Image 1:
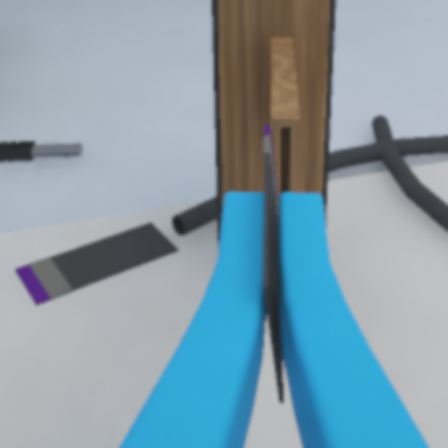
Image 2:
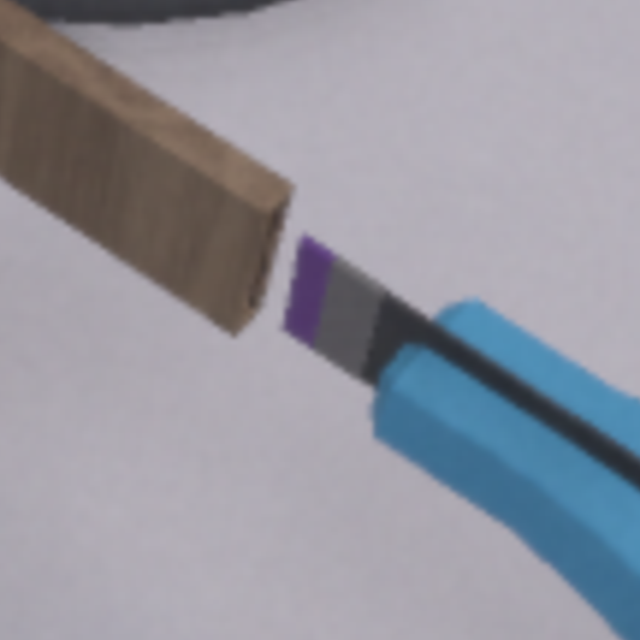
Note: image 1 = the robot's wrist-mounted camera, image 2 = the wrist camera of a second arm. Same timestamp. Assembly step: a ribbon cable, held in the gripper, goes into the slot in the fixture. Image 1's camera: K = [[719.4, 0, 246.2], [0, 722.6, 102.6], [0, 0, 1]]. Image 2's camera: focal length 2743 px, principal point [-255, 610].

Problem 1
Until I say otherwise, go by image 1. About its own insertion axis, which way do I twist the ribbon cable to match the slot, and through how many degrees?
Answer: Clockwise, through 7 degrees.
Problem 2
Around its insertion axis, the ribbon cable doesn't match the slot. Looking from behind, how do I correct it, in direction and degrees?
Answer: Clockwise by 7°
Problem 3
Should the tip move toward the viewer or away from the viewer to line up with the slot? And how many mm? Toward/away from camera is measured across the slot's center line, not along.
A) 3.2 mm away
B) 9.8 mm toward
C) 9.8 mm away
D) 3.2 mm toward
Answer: A
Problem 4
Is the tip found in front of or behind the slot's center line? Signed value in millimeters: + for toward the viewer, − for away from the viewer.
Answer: 3.2
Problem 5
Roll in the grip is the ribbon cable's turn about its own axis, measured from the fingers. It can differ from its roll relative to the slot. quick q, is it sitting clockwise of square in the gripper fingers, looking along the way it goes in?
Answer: no
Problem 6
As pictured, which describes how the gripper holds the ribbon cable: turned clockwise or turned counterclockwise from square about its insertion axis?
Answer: It's held turned counterclockwise from square.
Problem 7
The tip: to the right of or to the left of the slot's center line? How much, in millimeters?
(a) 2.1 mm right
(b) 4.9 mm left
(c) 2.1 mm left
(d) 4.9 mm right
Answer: c
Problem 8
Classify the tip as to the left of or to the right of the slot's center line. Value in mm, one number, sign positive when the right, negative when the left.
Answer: -2.1
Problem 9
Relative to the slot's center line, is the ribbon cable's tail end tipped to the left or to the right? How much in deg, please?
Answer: 0°
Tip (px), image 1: [272, 170]
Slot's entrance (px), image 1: [284, 173]
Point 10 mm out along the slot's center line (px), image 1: [286, 203]
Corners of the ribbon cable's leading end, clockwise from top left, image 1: [264, 124], [270, 124], [281, 214], [275, 214]
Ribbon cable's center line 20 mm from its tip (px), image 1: [273, 238]
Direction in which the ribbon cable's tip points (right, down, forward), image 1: [0.03, -0.41, 0.91]
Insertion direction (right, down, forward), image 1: [0.03, -0.40, 0.92]
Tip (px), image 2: [293, 282]
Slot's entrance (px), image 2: [263, 263]
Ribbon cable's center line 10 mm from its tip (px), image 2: [374, 336]
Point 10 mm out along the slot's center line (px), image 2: [343, 316]
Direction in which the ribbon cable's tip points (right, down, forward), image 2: [-0.75, -0.58, 0.33]
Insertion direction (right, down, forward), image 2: [-0.75, -0.58, 0.33]
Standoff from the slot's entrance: 4.7 mm
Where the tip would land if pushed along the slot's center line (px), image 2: [255, 258]
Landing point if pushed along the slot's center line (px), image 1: [272, 158]
